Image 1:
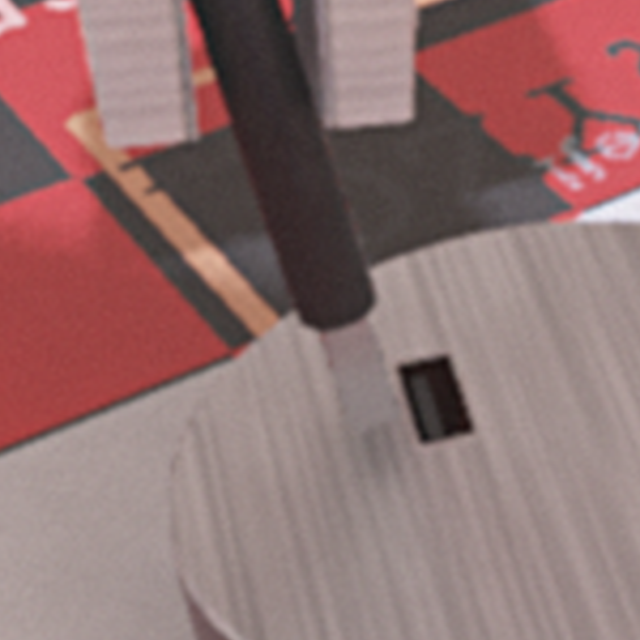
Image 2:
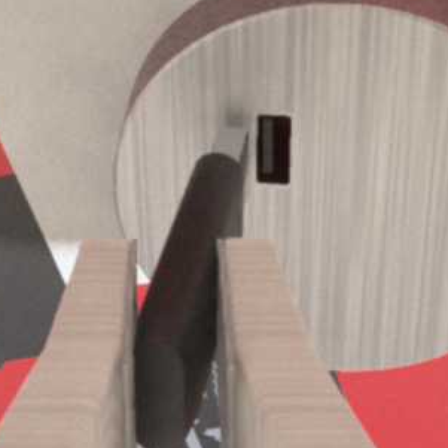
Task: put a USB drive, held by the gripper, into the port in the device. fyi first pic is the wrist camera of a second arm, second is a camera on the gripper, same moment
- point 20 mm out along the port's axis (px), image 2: (268, 239)
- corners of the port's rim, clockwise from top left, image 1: (394, 365), (450, 352), (477, 433), (420, 447)
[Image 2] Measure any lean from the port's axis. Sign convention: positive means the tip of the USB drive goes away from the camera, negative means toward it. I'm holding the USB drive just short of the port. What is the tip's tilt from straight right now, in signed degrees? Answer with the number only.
5
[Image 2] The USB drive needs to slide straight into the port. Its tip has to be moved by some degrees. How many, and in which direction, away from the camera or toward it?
5 degrees, toward the camera.
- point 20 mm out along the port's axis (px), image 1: (403, 216)
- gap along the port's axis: 2.7 mm
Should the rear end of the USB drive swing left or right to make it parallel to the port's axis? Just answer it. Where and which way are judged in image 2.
right
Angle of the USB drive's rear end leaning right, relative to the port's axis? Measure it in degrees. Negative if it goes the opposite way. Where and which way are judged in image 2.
-6
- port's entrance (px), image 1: (435, 398)
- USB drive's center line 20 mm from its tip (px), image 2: (208, 241)
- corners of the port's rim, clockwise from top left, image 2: (256, 113), (291, 115), (290, 185), (255, 183)
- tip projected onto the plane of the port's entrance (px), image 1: (372, 417)
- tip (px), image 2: (233, 162)
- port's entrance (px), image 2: (273, 149)
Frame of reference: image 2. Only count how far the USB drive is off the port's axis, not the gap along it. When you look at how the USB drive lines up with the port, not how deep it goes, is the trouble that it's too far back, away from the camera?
Yes
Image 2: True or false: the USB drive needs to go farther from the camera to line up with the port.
False
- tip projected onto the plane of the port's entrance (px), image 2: (234, 150)
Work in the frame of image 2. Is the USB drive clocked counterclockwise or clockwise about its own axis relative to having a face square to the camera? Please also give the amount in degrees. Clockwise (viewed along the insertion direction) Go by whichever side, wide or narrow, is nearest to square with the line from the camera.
15 deg counterclockwise
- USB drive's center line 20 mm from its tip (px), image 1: (304, 203)
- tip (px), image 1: (367, 393)
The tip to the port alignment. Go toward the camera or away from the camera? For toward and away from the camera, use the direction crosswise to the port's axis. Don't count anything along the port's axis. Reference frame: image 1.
away
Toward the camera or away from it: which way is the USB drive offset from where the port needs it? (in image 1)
Toward
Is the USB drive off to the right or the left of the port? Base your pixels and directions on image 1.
It's off to the left.
